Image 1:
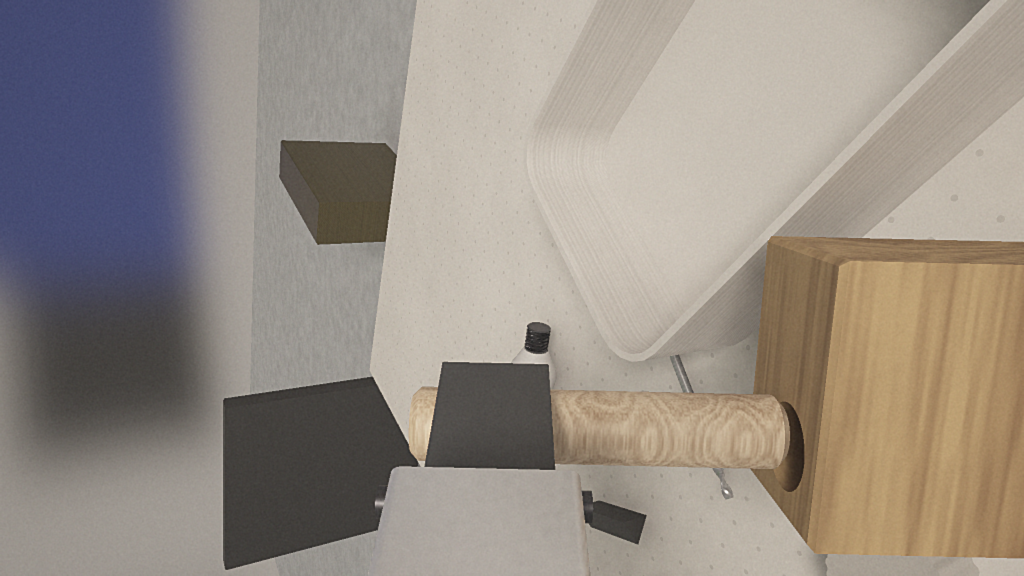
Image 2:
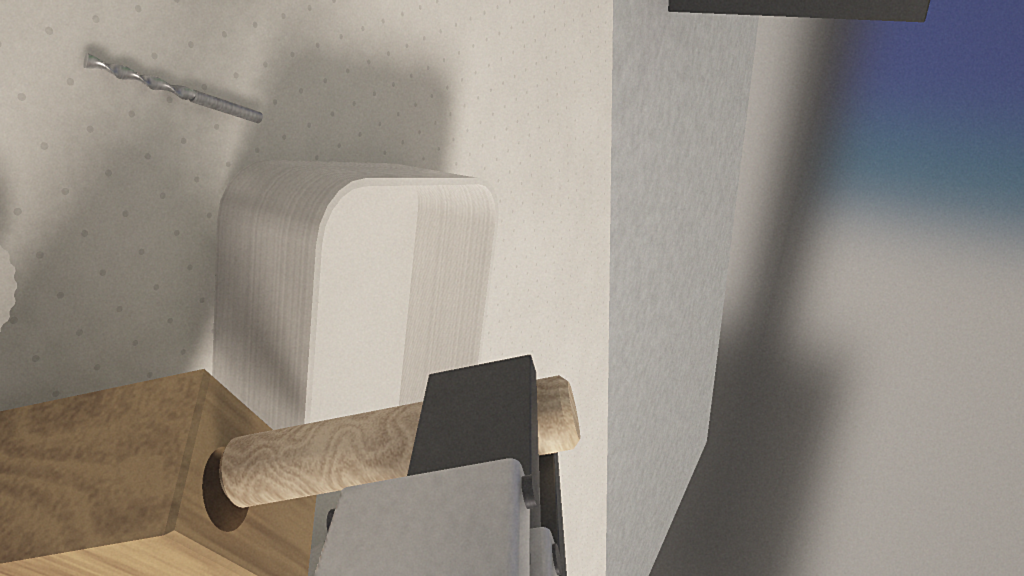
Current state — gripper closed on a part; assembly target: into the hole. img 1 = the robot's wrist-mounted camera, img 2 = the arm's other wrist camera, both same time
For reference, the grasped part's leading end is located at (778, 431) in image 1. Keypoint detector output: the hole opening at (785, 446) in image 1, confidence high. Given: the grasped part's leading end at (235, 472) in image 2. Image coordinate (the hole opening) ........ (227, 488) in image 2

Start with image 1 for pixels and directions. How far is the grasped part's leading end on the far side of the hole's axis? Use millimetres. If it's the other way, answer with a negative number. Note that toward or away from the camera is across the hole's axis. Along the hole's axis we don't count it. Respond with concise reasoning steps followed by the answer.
Image 1: tip at (778, 431), hole at (785, 446)
Image 2: tip at (235, 472), hole at (227, 488)
Let g be the gap along the axis, d the offset away from image 1's camera, and s the offset downward in image 1
s ≈ -3.0 mm
In image 1 it looks 1.4 mm out along the axis: 0.93 g + 0.37 d = 1.4
In image 2 it looks -3.2 mm across the axis (down is positive): -1.0 d - 0.08 s = -3.2
Solving: g = 0.1 mm, d = 3.4 mm
Answer: 3.4
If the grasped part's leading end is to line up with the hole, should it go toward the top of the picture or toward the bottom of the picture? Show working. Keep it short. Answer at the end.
Tip at (778, 431), hole at (785, 446)
Gap along the axis ≈ 0.1 mm
Pushed straight in, it lands at (778, 431)
Its miss has a component of 14.2 px toward the top of the picture
Scale that way ≈ 4.69 px/mm
Offset = 14.2 / 4.69 = 3.0 mm
Answer: down
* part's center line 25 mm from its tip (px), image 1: (665, 429)
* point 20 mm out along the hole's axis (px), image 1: (692, 443)
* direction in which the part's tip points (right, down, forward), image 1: [1.00, 0.02, 0.00]
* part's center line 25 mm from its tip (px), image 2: (334, 454)
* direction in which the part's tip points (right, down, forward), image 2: [-0.97, 0.21, 0.14]
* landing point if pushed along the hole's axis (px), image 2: (234, 472)
